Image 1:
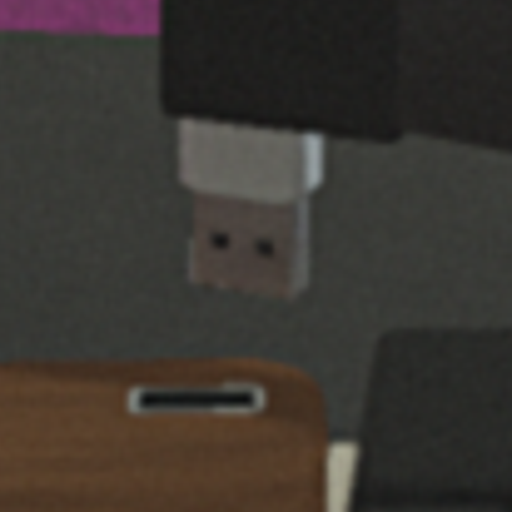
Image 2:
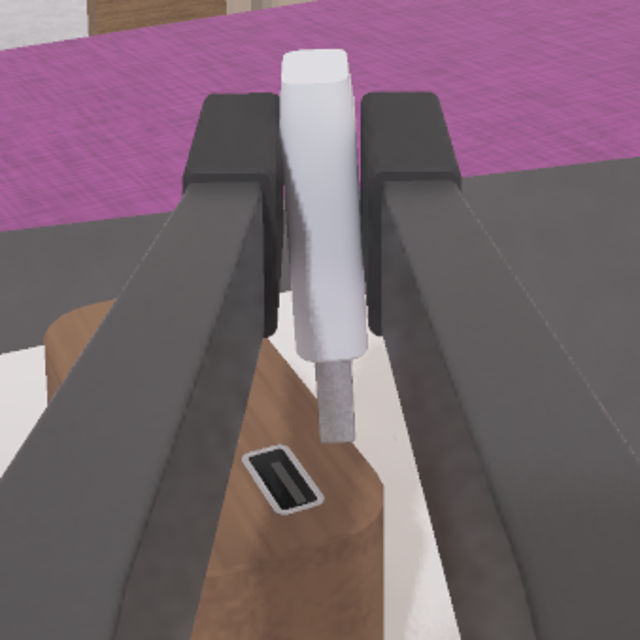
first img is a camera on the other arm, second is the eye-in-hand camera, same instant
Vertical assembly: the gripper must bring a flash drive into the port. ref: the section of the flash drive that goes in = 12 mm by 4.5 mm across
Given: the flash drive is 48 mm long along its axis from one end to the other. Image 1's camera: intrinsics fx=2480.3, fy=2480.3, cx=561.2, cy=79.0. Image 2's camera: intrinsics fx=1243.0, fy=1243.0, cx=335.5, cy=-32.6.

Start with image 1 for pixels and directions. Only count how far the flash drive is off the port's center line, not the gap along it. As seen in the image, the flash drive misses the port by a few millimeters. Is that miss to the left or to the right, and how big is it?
To the right, 6 mm
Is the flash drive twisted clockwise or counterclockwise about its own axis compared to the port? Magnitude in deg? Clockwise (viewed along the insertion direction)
24° clockwise
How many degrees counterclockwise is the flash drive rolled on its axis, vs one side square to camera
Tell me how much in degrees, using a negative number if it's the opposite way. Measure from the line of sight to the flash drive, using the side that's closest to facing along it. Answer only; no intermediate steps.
-23
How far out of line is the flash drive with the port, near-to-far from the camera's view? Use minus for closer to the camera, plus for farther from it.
+6 mm
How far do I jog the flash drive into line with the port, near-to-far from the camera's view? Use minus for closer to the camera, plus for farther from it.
-6 mm
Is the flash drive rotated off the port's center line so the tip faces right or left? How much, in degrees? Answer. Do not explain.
1° left
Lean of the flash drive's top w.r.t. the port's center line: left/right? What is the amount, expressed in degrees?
1° right
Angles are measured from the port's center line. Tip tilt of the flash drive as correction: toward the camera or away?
As correction, the tip should be tilted 4° toward the camera.
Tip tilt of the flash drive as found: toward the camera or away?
As found, the tip is tilted 4° away from the camera.
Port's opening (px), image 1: [196, 399]
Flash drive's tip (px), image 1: [249, 284]
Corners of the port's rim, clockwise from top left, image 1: [138, 391], [255, 389], [255, 408], [137, 410]
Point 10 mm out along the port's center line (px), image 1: [196, 314]
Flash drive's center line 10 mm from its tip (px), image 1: [251, 200]
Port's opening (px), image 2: [282, 478]
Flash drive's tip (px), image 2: [337, 415]
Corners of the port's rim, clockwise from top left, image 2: [246, 457], [281, 447], [319, 500], [282, 511]
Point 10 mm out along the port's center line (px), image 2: [281, 411]
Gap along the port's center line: 11 mm
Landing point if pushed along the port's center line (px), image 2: [337, 492]
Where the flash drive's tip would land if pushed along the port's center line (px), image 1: [249, 379]
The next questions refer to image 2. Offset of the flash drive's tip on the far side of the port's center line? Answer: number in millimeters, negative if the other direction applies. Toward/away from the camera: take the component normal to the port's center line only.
-3
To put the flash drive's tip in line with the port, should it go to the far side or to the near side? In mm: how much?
3 mm to the far side
